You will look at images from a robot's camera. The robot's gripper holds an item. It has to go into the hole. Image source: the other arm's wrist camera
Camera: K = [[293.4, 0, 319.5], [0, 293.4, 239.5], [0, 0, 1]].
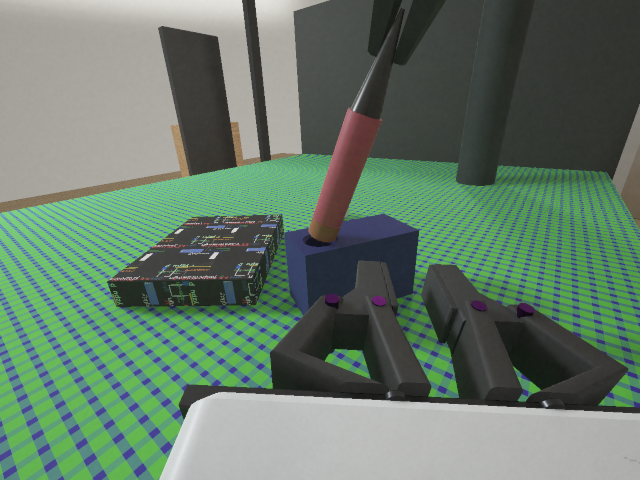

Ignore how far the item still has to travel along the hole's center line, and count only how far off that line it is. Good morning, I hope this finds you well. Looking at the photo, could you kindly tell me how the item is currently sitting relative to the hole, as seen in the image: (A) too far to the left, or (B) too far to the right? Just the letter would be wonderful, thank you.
B
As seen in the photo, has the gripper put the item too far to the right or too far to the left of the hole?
It has put it too far to the right.
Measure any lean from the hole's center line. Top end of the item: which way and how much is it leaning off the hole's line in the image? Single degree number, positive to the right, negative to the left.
19°
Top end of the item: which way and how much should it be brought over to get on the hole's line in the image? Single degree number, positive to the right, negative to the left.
-19°
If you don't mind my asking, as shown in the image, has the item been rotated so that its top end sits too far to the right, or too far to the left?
Its top end sits 19° too far to the right.
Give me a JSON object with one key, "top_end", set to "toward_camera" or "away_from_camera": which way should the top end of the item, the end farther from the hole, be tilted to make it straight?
{"top_end": "away_from_camera"}
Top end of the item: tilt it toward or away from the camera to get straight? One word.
away
